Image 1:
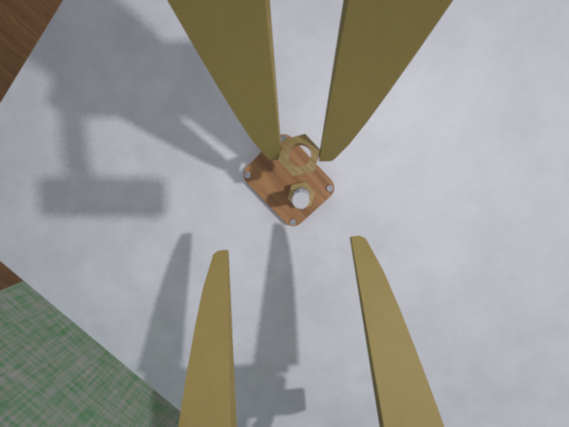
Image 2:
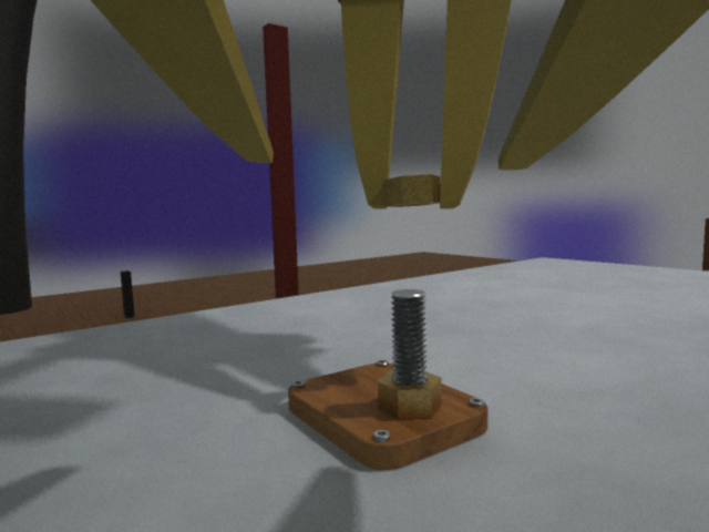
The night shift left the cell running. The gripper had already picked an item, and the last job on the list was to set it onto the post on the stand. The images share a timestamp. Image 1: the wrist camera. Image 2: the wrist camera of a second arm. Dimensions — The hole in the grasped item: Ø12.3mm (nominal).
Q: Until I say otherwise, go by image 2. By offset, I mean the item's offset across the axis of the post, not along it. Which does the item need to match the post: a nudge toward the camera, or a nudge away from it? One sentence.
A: It needs a nudge toward the camera.
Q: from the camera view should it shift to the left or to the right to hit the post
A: to the left
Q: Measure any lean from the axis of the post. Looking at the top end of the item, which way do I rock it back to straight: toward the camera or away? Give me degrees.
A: Toward the camera, 4°
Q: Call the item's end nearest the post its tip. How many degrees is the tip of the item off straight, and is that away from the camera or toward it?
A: 4°, toward the camera
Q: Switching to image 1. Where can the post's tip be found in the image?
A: [300, 200]
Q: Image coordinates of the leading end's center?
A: [300, 156]
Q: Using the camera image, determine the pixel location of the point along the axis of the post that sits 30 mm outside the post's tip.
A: [299, 207]
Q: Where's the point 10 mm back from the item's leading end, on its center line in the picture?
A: [299, 155]
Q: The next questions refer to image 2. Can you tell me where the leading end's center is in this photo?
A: [413, 205]
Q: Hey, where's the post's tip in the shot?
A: [408, 292]
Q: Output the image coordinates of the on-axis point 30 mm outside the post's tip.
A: [407, 202]
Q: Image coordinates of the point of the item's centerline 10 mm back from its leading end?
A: [411, 178]
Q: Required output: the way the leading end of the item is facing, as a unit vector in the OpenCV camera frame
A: [0.07, 1.00, 0.06]
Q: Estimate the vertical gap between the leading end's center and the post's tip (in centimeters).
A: 2.86
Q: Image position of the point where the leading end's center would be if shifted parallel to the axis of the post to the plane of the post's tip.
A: [413, 279]
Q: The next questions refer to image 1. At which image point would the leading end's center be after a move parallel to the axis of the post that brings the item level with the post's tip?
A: [301, 158]
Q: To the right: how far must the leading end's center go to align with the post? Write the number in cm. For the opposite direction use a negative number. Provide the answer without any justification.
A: -0.03
